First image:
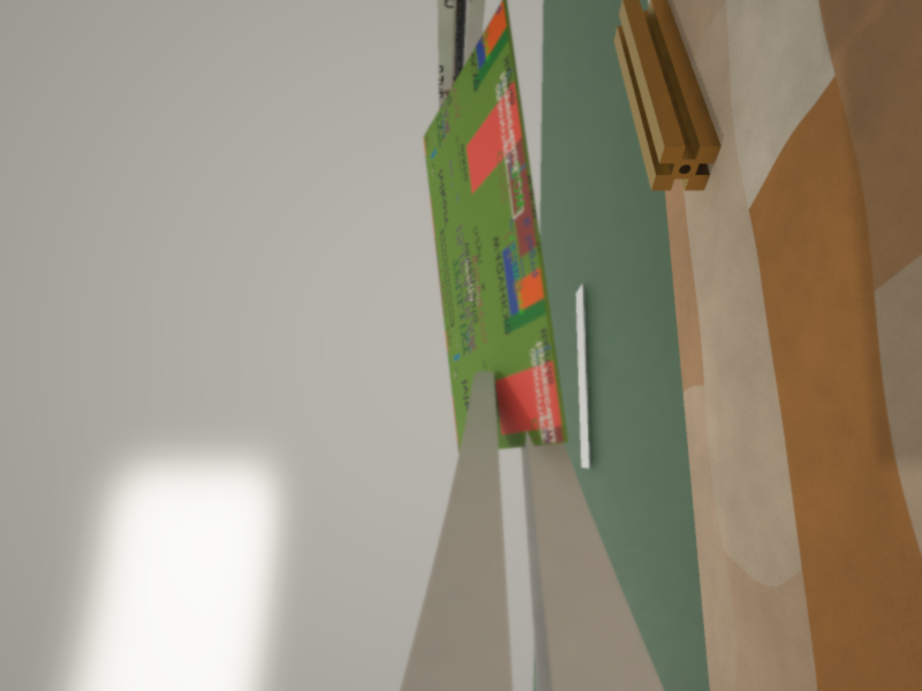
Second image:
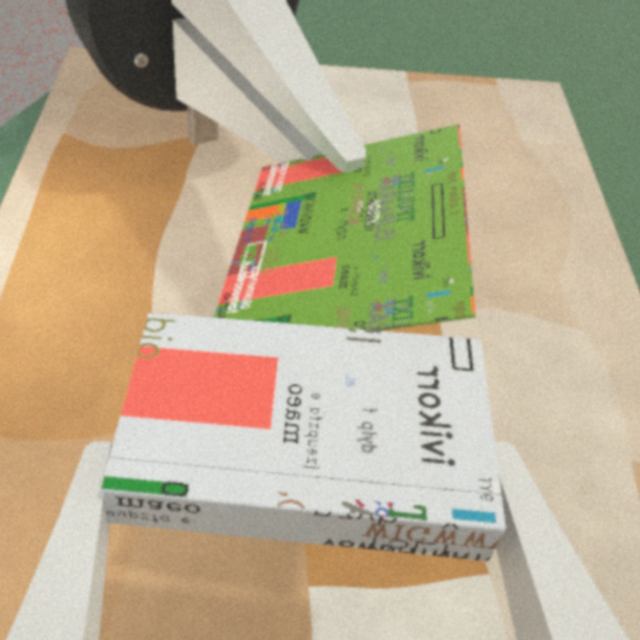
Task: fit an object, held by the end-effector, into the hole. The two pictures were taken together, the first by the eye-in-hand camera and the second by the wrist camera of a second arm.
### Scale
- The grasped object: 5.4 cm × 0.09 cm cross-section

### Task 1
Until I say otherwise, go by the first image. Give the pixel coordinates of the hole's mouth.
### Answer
(459, 58)
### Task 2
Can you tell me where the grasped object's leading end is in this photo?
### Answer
(458, 79)
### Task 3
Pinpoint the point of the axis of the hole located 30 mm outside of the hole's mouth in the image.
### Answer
(461, 179)
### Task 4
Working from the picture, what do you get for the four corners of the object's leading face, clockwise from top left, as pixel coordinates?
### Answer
(499, 3), (503, 3), (427, 133), (424, 133)
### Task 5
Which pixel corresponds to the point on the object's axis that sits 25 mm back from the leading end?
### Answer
(470, 179)
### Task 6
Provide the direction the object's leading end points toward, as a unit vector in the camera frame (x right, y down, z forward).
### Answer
[-0.11, -0.98, 0.16]
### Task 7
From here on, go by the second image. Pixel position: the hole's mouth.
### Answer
(309, 344)
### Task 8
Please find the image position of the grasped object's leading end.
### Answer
(331, 336)
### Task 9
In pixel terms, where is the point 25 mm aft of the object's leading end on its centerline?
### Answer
(340, 267)
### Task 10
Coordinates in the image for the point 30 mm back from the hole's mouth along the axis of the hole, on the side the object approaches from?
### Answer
(316, 249)
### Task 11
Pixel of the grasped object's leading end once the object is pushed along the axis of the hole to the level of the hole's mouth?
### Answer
(330, 344)
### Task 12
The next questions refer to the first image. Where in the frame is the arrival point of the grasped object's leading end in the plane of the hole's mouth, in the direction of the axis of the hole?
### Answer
(457, 70)
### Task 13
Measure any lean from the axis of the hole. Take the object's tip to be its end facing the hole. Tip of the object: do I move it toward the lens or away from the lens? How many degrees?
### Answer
Away from the lens, 4°
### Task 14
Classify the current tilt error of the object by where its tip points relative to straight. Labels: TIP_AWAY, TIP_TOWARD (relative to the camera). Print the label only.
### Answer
TIP_TOWARD
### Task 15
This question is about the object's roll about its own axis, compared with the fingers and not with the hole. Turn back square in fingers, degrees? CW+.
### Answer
-19°
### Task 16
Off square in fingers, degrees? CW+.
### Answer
+19°
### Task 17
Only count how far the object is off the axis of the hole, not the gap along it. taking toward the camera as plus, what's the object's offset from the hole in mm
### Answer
-4.0 mm
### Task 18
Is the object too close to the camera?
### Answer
No.
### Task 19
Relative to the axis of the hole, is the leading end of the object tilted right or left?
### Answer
Left
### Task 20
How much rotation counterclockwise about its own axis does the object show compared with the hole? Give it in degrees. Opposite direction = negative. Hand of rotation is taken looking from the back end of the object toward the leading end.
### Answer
-18
